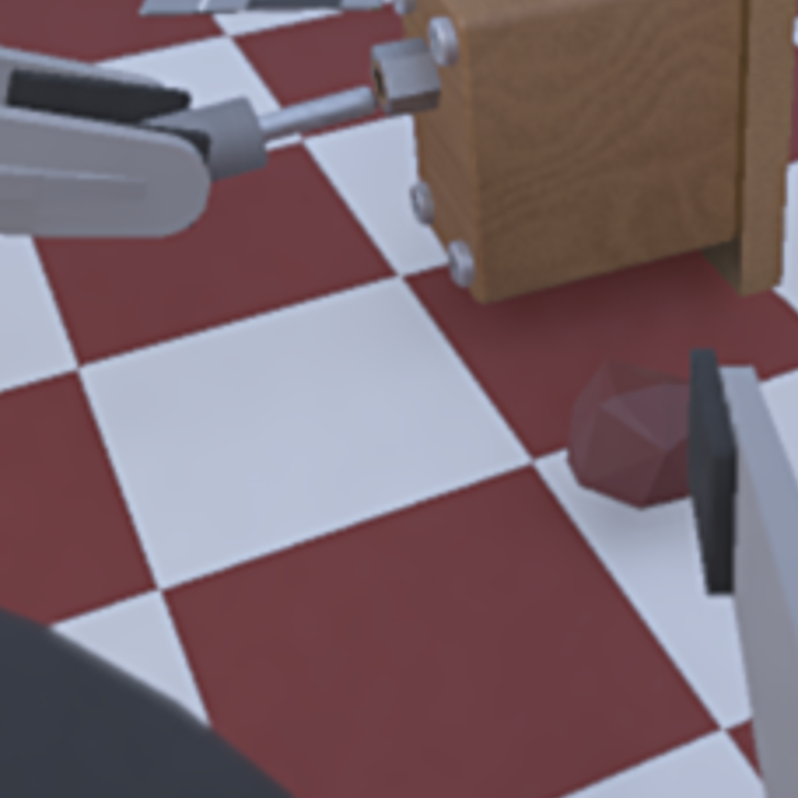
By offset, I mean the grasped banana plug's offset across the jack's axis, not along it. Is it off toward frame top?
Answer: No
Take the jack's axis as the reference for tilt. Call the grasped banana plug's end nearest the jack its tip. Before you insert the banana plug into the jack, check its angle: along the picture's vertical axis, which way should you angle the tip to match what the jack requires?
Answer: Down
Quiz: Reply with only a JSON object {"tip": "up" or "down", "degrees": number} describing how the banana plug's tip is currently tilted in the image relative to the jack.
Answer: {"tip": "up", "degrees": 3.2}
